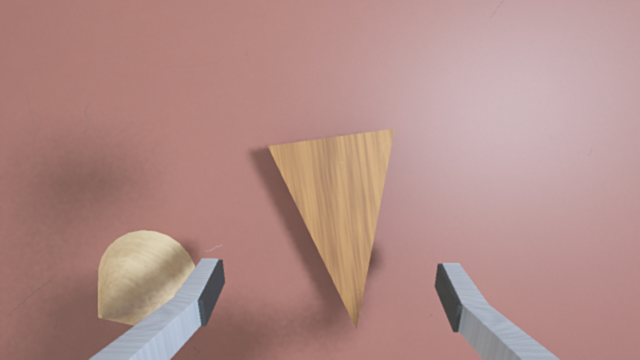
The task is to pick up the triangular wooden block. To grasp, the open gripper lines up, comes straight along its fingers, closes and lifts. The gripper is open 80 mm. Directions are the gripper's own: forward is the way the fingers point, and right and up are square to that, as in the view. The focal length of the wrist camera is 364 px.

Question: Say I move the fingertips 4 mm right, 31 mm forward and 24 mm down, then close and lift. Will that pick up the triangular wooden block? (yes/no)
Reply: yes

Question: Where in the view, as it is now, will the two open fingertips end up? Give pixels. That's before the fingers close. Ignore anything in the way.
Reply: (254, 274) and (421, 277)
